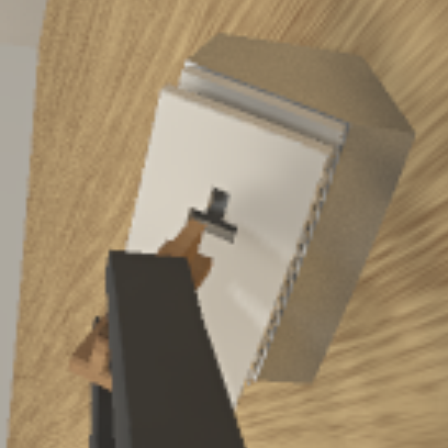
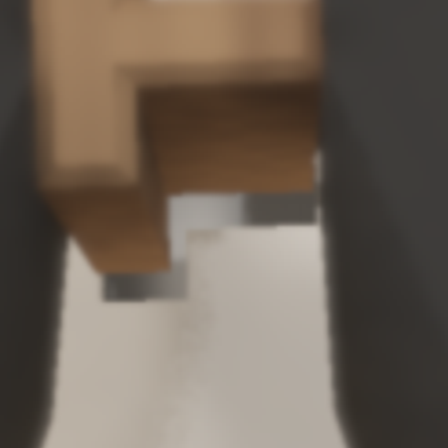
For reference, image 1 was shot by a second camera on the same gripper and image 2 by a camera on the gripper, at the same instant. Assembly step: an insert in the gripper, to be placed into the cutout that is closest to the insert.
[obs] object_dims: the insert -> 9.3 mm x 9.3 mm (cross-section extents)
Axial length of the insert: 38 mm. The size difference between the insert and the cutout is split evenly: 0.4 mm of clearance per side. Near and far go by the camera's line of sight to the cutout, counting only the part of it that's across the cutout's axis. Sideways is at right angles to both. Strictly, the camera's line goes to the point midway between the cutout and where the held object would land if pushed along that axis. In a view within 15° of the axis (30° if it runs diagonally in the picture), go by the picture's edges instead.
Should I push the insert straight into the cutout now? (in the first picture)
Yes. It's lined up and straight, so guide it straight in.
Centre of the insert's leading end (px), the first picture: (193, 241)
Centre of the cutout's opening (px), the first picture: (215, 212)
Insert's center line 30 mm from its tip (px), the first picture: (122, 332)
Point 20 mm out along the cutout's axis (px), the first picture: (175, 264)
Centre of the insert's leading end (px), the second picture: (202, 162)
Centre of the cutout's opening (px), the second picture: (207, 188)
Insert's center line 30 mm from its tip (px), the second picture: (183, 70)
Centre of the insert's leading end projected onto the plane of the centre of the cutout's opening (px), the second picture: (207, 188)
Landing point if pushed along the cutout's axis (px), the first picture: (215, 212)
